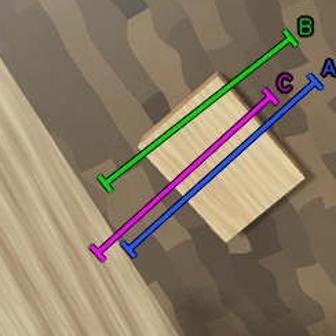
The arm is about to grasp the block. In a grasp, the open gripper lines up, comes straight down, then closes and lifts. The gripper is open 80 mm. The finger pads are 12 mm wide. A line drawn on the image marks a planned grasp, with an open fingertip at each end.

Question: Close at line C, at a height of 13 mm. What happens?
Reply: It's held firmly, and lifts cleanly.
